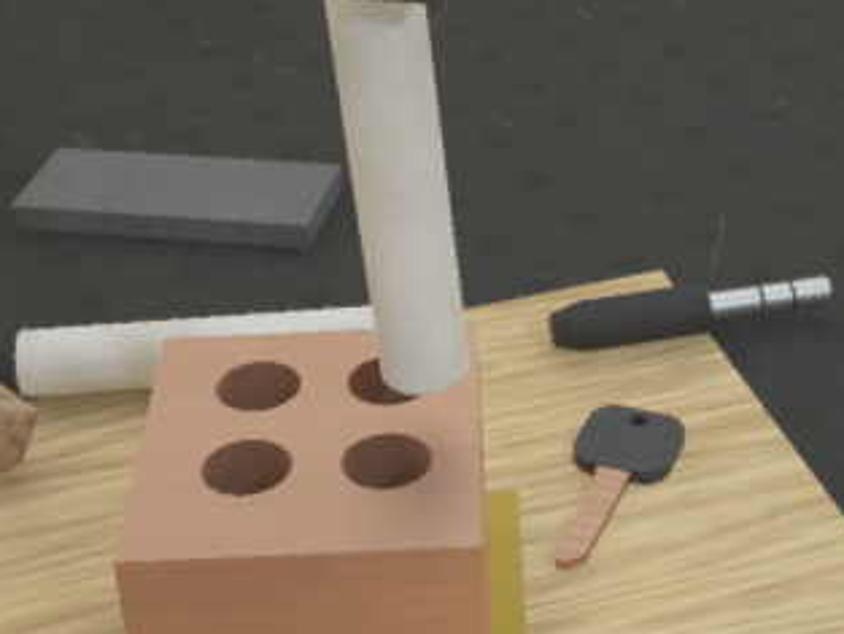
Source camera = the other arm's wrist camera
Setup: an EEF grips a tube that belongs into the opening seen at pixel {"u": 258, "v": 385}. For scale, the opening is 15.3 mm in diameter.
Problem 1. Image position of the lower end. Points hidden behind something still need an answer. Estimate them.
(426, 372)
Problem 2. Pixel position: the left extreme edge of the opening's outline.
(215, 390)
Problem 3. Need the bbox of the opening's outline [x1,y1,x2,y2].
[215, 361, 301, 411]
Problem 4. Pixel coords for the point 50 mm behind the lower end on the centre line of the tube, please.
(389, 106)
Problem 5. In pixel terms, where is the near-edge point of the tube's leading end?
(429, 395)
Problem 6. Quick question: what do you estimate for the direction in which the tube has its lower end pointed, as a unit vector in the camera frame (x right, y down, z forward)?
[0.11, 0.87, 0.49]
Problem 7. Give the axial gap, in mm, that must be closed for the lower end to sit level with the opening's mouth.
11.2 mm
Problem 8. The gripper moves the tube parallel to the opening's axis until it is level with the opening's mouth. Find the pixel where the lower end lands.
(430, 427)
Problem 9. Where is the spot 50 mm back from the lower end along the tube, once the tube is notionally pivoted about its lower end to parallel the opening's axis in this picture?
(406, 106)
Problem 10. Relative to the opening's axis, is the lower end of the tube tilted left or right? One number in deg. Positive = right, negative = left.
3
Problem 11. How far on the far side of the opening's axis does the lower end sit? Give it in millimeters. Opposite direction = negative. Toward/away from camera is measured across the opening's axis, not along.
-17.6
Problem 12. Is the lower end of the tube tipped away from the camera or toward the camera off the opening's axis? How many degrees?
Toward, 1 degree
